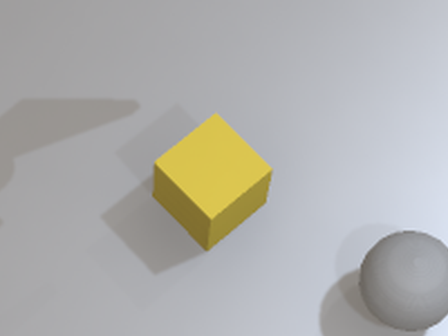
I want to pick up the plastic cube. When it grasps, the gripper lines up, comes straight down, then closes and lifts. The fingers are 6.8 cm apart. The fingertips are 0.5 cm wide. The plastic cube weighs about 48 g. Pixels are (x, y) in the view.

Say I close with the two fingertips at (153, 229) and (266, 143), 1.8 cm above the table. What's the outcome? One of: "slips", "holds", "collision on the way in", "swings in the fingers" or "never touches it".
holds
